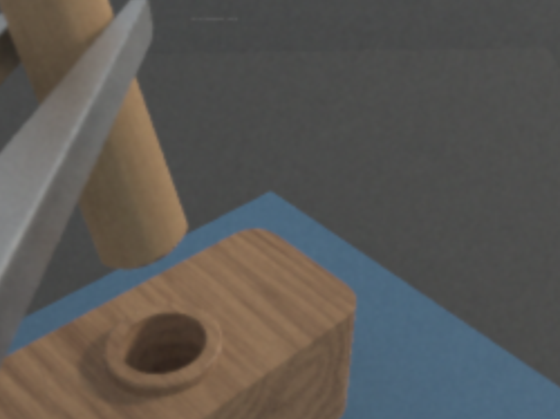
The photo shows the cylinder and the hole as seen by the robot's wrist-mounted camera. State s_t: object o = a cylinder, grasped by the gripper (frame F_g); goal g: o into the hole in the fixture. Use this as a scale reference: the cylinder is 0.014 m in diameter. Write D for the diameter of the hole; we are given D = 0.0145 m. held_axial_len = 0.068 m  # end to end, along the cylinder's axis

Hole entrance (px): (164, 342)
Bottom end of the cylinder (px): (146, 246)
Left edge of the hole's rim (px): (119, 347)
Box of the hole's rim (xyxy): [119, 312, 207, 374]
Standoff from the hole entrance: 21 mm
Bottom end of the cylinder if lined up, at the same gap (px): (164, 242)
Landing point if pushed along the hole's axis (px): (147, 347)

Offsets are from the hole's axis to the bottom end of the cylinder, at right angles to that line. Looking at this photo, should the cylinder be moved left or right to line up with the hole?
It should be moved right.

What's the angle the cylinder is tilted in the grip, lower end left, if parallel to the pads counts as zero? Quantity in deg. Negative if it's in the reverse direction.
-11

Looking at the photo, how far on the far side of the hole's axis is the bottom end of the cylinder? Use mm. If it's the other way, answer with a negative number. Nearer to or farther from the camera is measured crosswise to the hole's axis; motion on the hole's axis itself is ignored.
-1

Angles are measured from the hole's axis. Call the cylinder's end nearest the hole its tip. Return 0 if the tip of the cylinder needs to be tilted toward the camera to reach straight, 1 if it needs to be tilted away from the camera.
1
